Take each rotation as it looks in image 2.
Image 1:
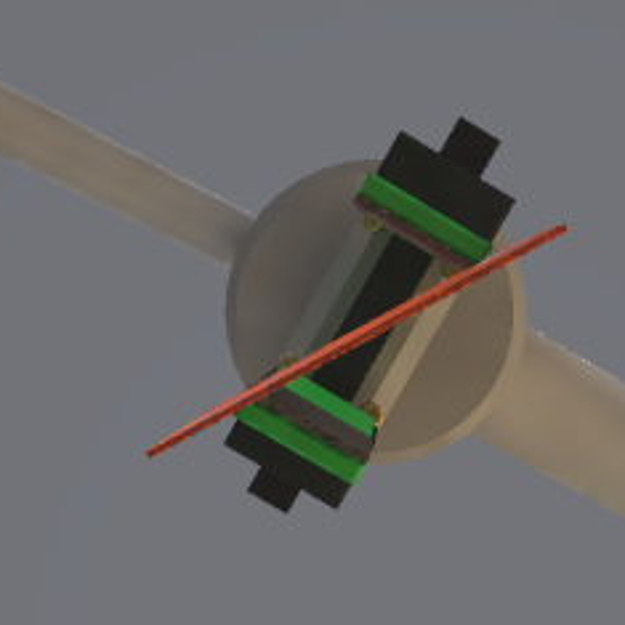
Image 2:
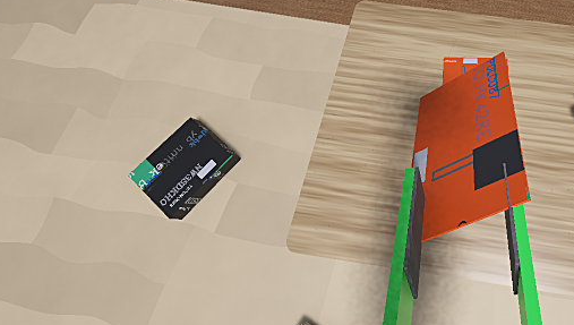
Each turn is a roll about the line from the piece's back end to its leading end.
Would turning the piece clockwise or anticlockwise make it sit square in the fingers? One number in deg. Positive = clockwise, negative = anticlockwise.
31.4
